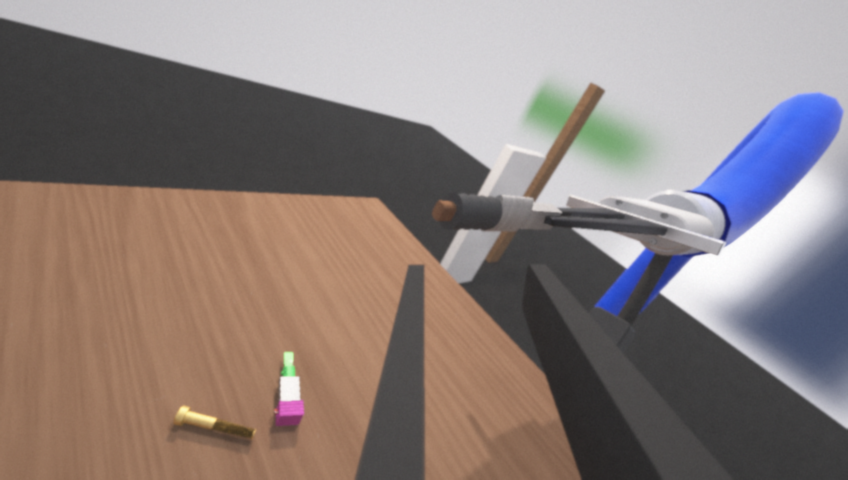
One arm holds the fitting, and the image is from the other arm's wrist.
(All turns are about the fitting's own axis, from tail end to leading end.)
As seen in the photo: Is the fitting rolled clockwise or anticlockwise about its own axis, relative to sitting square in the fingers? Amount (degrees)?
Clockwise, 18°
